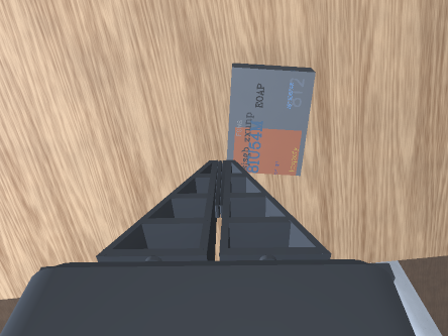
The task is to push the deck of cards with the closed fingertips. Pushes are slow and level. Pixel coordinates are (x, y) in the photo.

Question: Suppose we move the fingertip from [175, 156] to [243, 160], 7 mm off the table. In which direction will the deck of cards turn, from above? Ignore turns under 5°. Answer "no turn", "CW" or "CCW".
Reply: CCW
